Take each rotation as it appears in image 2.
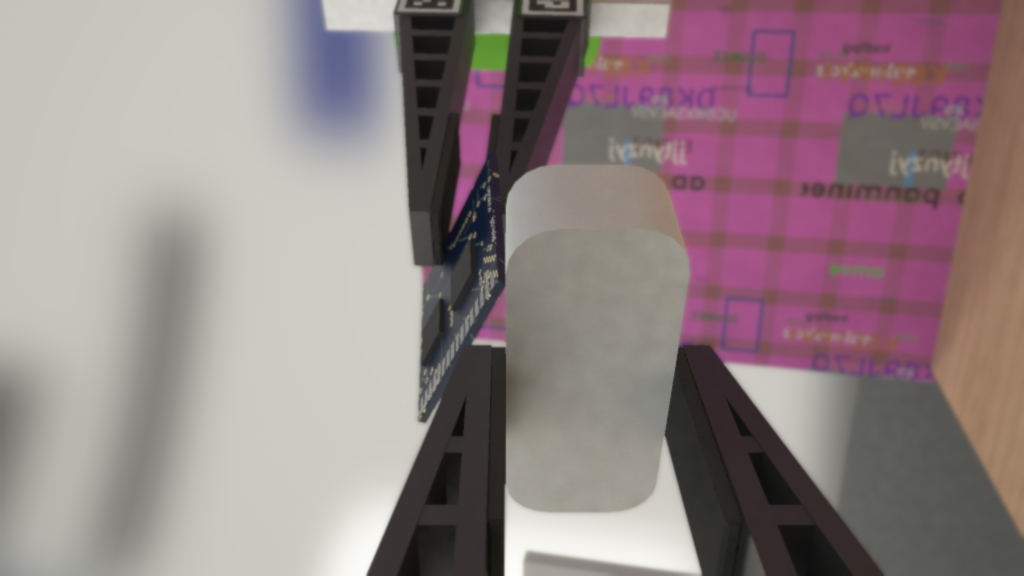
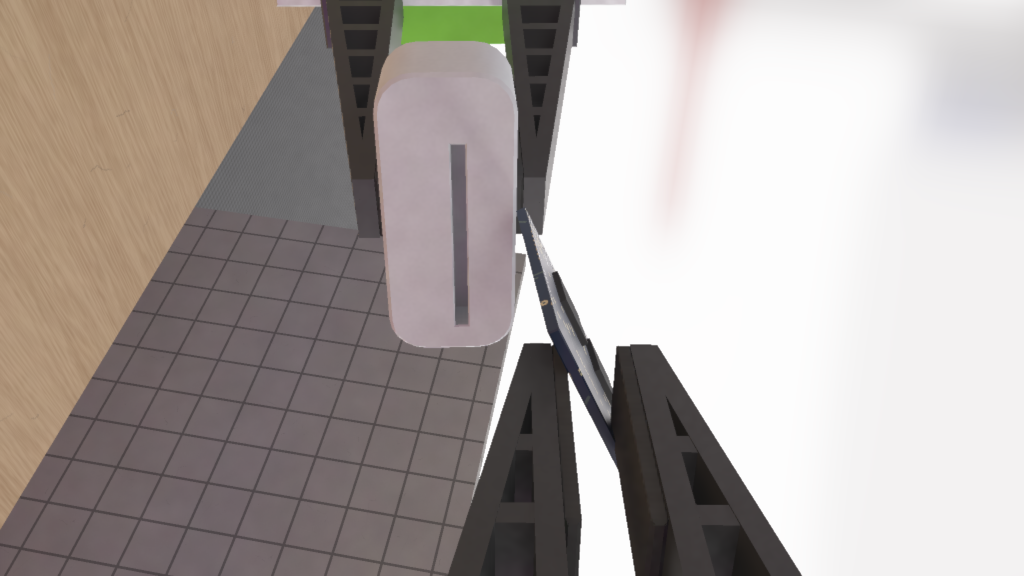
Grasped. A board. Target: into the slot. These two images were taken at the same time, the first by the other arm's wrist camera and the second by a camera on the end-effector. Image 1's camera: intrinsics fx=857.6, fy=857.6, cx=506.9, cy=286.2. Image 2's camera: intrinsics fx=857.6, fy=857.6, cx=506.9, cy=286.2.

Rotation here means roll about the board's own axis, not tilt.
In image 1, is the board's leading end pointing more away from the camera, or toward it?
toward

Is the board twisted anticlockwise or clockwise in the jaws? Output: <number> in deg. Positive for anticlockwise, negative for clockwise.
24
